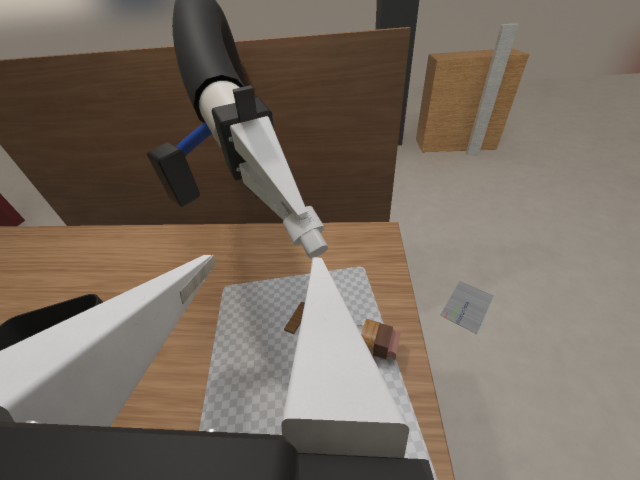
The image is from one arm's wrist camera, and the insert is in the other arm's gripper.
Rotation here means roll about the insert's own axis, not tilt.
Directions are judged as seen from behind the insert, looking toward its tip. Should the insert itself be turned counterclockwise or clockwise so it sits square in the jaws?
Counterclockwise

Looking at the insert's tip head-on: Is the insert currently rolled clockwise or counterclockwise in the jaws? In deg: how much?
Counterclockwise, 18 degrees
